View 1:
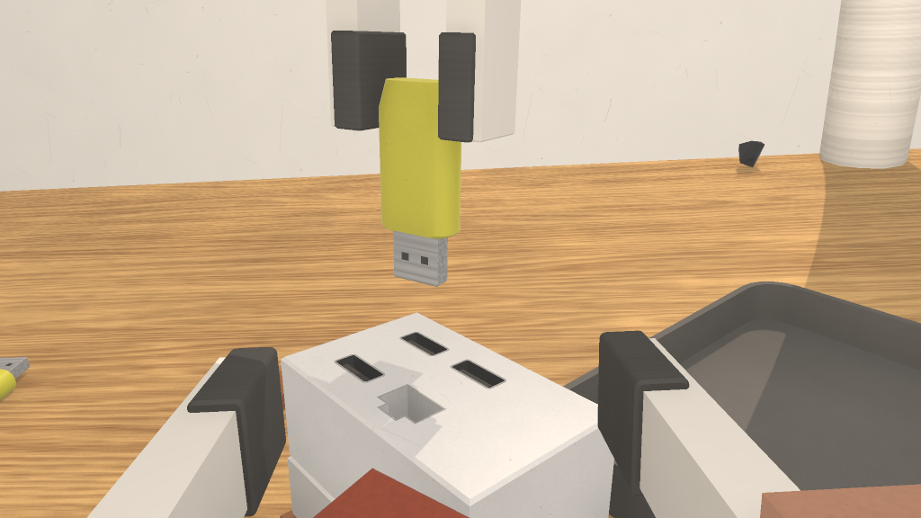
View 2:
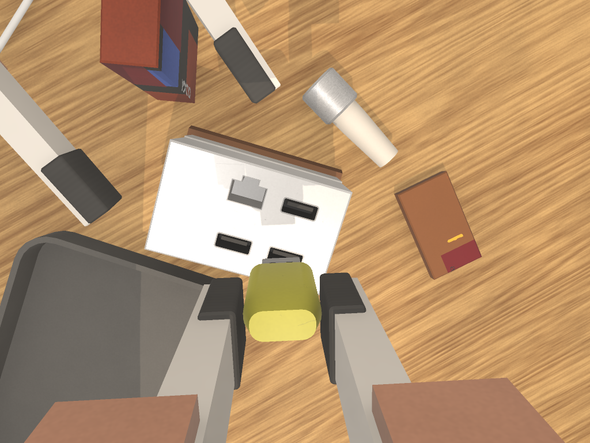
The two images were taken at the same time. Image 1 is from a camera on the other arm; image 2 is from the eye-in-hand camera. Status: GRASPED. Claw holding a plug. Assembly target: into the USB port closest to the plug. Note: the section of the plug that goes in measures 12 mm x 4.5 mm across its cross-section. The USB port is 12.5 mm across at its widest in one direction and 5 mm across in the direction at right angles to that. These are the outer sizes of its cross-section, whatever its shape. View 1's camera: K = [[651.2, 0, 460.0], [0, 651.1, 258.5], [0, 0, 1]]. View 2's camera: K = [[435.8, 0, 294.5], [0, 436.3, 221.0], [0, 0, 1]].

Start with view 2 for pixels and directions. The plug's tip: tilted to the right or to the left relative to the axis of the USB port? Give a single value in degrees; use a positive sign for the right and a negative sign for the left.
1
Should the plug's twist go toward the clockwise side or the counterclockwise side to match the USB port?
clockwise
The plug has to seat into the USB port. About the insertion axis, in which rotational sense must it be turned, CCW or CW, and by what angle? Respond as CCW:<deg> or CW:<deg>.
CW:18
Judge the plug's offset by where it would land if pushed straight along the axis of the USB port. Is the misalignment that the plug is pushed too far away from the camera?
No
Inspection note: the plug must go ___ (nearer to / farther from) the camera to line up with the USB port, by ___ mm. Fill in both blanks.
Farther from, 3.6 mm
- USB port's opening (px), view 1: (423, 343)
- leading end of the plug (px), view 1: (420, 279)
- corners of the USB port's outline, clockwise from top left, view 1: (400, 337), (416, 332), (448, 349), (432, 355)
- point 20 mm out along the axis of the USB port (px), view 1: (422, 267)
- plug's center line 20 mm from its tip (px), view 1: (420, 194)
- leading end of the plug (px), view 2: (281, 264)
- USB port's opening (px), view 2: (285, 257)
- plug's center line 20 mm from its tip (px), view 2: (281, 286)
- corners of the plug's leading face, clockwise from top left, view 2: (262, 258), (299, 256), (299, 270), (262, 271)
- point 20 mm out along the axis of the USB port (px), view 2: (286, 276)
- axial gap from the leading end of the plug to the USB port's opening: 18.5 mm
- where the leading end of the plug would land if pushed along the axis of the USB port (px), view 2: (280, 248)
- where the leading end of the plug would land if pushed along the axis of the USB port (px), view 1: (421, 351)
